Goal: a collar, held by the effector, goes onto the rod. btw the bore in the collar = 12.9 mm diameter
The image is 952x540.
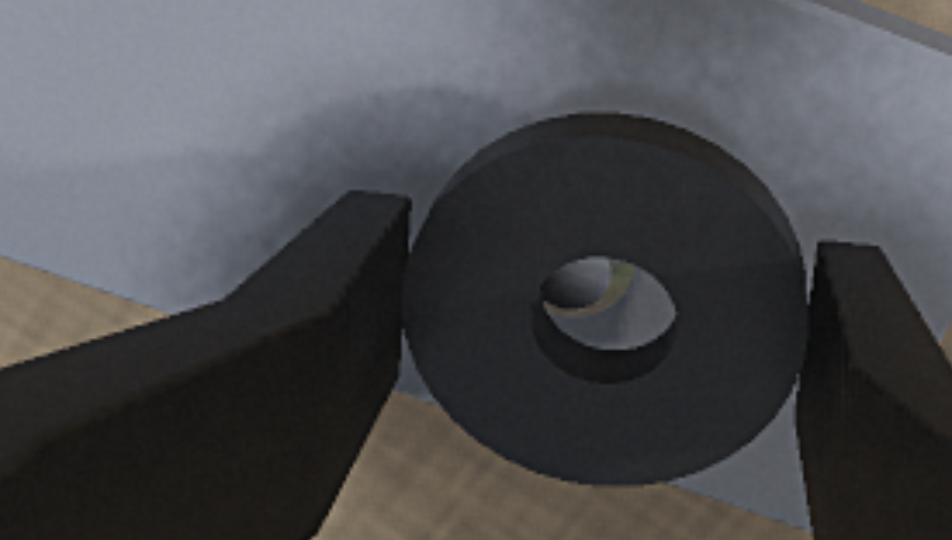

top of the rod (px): x=569, y=272
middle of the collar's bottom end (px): x=610, y=290
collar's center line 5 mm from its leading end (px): x=604, y=320
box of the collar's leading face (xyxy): [417, 111, 806, 450]
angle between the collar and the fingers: 10°
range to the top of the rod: 12.2 cm
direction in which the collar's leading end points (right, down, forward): [0.05, -0.36, 0.93]
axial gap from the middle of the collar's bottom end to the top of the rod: 3.5 mm
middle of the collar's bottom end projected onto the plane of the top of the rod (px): x=613, y=271
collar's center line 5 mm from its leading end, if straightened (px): x=606, y=318
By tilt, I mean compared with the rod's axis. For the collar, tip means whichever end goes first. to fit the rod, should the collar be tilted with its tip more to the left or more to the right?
left
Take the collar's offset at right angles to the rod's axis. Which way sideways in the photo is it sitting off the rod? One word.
right
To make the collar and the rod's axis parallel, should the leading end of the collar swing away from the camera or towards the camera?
away
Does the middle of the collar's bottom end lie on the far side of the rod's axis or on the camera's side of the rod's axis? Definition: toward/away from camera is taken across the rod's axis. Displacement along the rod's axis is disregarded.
camera's side
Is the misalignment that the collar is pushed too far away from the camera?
No
